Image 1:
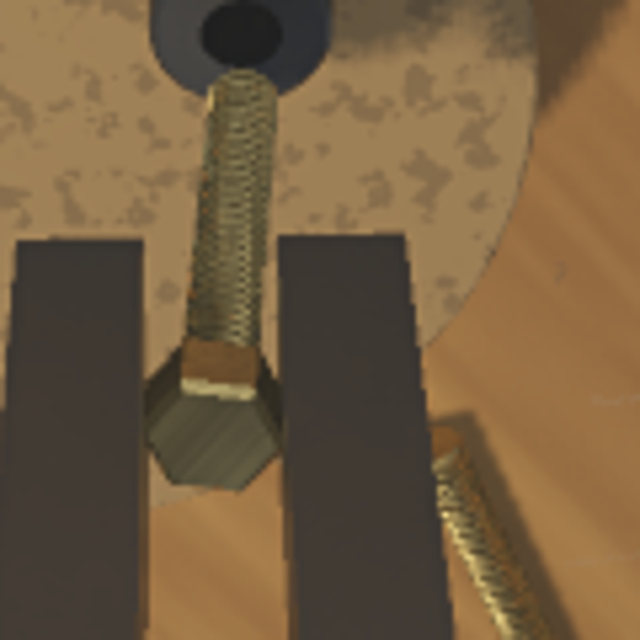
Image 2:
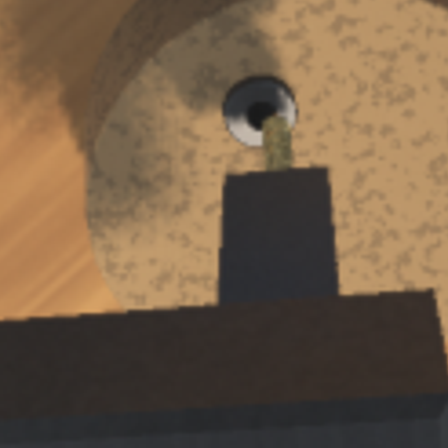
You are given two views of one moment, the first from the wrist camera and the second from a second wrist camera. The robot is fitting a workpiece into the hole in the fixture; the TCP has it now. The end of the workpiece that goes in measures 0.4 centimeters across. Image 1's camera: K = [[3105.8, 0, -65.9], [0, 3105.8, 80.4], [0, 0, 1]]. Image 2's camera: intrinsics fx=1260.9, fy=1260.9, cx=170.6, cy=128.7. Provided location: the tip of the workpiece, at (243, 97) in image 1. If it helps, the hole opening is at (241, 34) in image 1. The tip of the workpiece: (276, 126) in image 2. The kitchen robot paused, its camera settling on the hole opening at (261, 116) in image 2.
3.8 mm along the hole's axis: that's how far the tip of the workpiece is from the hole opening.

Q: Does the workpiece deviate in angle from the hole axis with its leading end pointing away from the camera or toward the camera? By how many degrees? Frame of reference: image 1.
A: away, 6 degrees

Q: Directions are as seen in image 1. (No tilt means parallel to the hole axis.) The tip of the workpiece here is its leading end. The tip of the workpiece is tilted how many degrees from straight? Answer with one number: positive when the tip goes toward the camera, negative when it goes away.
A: -6°

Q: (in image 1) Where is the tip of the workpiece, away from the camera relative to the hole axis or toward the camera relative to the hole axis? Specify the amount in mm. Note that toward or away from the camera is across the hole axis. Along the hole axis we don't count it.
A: away, 1.7 mm

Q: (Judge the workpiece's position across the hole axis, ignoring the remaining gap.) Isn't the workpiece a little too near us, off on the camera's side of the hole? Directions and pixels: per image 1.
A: No

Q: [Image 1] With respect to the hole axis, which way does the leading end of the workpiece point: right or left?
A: right

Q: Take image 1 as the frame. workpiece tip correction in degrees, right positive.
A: -4

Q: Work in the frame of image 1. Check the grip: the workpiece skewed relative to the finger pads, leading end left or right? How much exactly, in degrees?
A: right, 4 degrees
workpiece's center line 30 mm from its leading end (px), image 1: (214, 406)
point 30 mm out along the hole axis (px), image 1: (255, 383)
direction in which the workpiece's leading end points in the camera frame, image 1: [0.13, -0.50, 0.86]
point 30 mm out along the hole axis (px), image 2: (291, 229)
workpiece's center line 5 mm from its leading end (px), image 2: (277, 146)
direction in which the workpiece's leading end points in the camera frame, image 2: [0.04, -0.54, 0.84]
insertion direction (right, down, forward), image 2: [-0.06, -0.47, 0.88]
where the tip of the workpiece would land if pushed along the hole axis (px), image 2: (273, 114)
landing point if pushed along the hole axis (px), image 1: (242, 58)

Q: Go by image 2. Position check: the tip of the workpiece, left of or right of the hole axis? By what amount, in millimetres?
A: right, 1.7 mm
